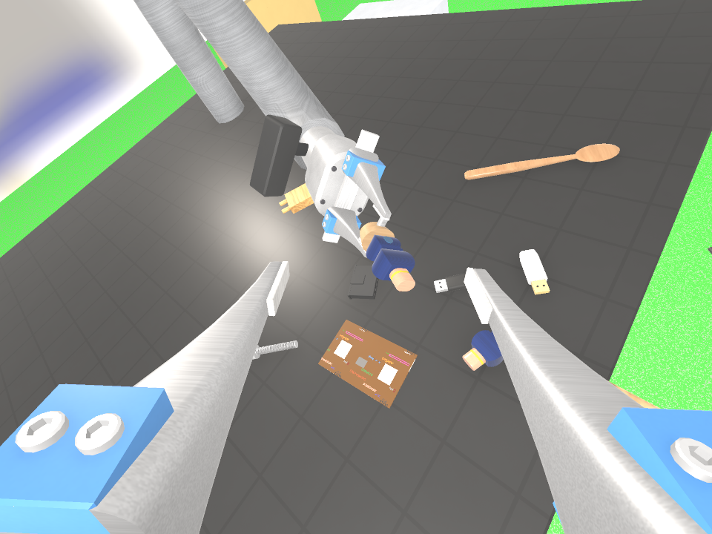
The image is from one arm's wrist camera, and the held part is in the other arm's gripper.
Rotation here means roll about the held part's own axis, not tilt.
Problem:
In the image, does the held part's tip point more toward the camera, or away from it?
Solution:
Toward
